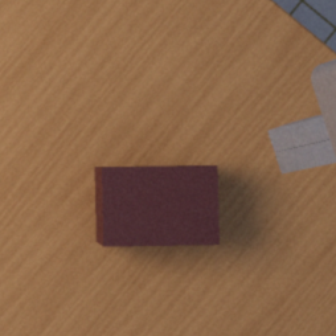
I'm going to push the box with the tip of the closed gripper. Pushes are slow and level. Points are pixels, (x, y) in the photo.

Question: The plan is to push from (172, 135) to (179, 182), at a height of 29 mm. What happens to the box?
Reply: It slides, and turns clockwise by about 20° (seen from above).
